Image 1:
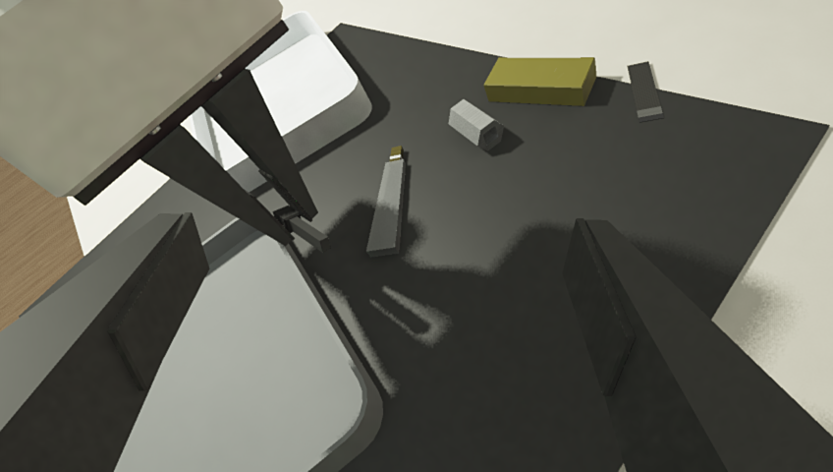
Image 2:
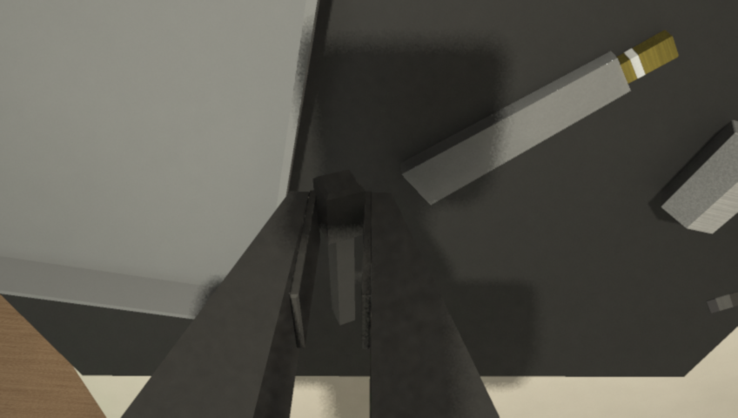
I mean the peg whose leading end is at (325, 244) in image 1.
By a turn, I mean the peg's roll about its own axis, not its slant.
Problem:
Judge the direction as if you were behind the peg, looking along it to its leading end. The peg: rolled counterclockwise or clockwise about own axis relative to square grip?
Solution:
counterclockwise

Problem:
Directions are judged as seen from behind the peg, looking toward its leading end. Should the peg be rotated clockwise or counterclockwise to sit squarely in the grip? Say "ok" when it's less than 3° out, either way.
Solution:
clockwise

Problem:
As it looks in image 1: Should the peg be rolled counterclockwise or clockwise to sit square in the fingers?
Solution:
counterclockwise

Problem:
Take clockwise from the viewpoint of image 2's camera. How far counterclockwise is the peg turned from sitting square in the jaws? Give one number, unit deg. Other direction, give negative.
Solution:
24.5
